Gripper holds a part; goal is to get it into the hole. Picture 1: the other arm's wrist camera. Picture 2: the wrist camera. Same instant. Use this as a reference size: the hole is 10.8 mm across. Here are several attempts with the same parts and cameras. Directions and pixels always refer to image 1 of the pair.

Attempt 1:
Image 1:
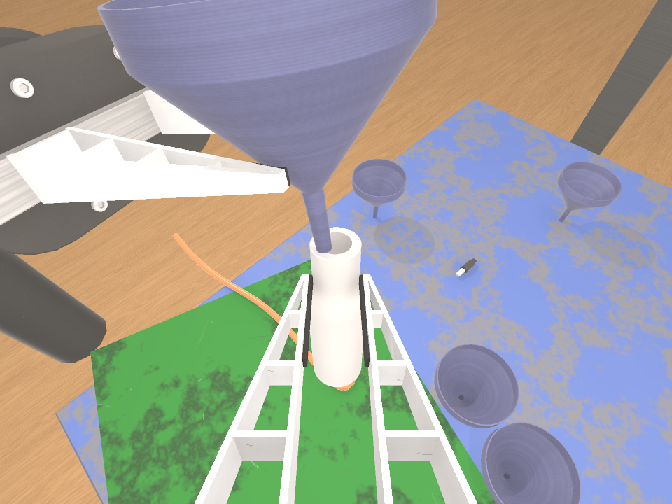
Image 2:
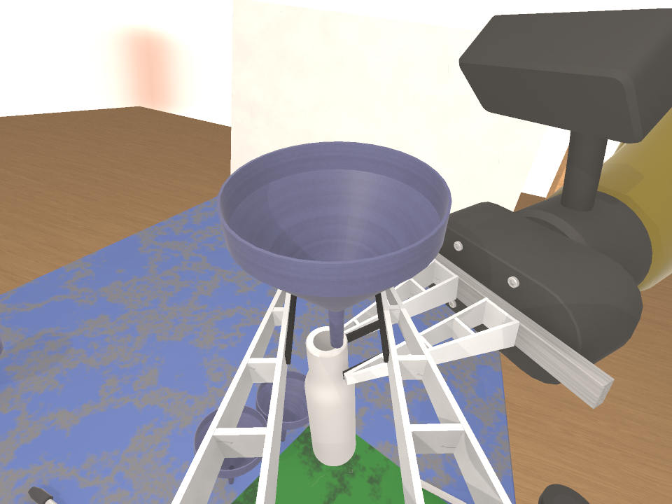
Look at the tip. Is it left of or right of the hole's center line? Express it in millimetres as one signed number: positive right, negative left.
-4
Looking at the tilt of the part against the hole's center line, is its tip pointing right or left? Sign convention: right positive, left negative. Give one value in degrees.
7
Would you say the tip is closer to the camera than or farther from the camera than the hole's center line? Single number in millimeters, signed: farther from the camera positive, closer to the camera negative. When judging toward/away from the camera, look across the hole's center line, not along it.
-3
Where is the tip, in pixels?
(324, 248)
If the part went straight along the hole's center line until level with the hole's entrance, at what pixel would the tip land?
(324, 249)

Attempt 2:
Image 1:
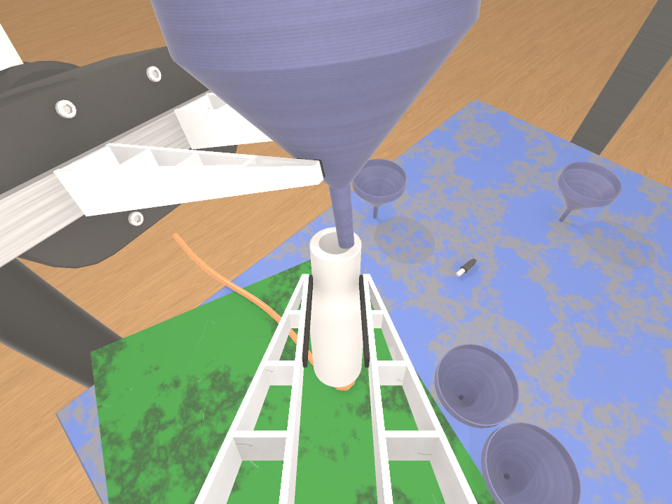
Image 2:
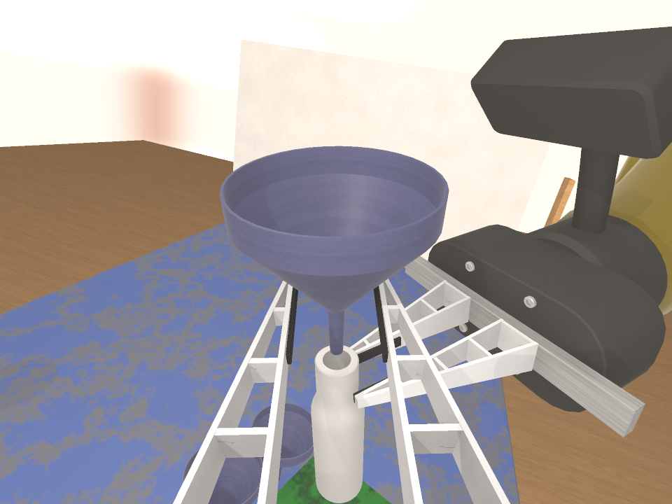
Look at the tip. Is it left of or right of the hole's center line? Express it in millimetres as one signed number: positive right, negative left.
4
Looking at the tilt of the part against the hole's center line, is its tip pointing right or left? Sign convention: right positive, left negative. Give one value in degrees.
5
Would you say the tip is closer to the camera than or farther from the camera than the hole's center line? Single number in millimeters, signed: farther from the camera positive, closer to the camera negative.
-2
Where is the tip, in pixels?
(346, 243)
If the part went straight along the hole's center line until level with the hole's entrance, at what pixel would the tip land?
(346, 246)

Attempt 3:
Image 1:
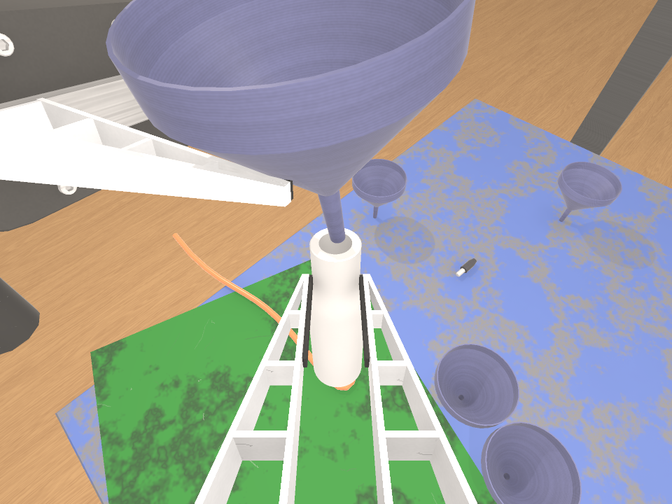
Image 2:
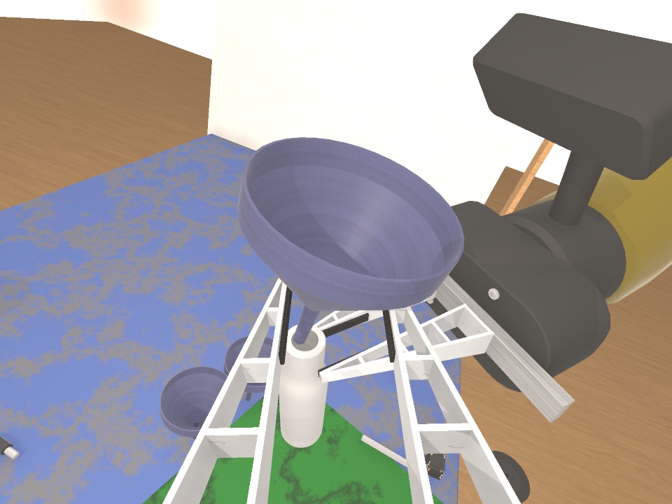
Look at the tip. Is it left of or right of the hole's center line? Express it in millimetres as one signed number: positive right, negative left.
1
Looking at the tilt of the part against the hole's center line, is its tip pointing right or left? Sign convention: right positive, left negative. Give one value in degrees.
7
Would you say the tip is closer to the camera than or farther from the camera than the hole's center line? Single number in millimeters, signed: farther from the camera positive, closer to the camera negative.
2
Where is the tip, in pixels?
(337, 237)
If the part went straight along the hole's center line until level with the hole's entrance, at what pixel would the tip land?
(337, 238)
